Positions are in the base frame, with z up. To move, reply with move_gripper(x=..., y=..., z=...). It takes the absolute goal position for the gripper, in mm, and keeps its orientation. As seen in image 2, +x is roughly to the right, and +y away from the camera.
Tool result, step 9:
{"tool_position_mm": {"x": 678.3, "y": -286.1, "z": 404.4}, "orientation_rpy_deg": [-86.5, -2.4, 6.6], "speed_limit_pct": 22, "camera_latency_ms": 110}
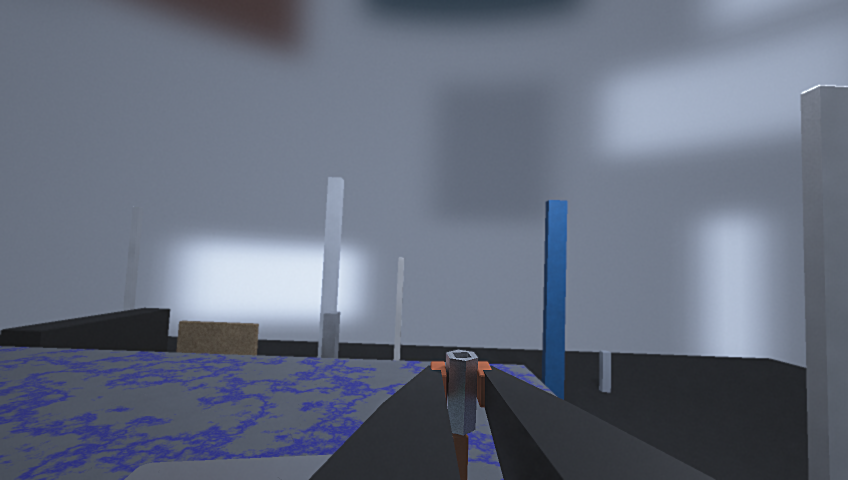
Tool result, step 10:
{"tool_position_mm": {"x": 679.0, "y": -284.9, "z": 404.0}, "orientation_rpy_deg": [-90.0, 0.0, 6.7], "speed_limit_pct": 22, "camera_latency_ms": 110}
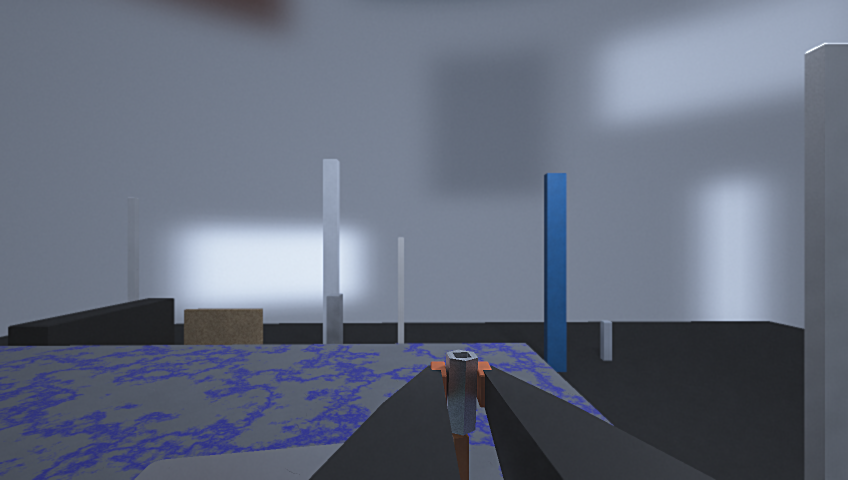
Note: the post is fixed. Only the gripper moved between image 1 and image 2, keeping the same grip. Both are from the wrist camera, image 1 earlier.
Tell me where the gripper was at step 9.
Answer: {"x": 678.3, "y": -286.1, "z": 404.4}
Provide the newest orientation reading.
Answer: [-90.0, 0.0, 6.7]
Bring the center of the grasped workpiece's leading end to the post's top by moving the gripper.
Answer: move_gripper(x=679.1, y=-285.0, z=401.1)
